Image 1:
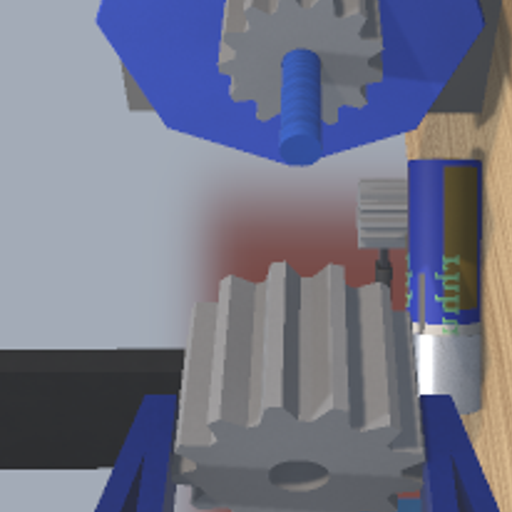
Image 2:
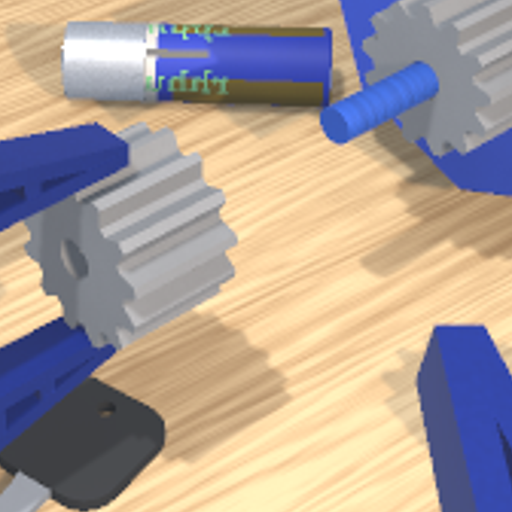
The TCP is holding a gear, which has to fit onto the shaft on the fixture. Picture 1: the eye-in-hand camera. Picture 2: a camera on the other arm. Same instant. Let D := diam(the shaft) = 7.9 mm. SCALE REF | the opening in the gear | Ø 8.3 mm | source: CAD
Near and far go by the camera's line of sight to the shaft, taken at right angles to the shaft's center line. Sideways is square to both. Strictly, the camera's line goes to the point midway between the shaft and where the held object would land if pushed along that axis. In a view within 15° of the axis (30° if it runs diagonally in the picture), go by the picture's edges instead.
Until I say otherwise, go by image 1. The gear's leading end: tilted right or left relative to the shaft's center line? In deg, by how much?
0 degrees
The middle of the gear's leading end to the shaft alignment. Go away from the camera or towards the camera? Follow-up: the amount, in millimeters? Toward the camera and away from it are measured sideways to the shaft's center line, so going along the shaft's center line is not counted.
towards, 0.1 mm
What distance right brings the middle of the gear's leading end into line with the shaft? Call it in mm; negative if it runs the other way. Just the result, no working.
0.0
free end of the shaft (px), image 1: [301, 150]
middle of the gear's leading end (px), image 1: [300, 335]
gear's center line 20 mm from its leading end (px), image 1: [298, 456]
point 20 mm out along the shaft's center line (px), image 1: [300, 231]
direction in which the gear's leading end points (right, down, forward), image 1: [-0.01, -0.70, 0.71]
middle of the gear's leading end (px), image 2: [174, 208]
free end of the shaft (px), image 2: [334, 126]
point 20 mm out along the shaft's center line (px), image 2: [260, 164]
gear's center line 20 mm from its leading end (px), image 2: [87, 253]
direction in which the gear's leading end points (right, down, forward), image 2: [0.79, -0.32, 0.52]
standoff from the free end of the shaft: 41.4 mm
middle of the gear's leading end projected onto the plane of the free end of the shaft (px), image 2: [334, 125]
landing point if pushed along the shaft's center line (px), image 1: [301, 151]
